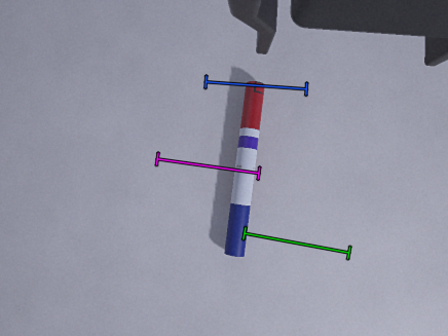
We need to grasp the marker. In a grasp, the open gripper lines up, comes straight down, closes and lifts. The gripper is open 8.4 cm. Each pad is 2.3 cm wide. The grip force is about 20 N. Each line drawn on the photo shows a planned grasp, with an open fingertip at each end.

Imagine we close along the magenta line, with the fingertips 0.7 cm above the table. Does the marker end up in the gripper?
Yes.
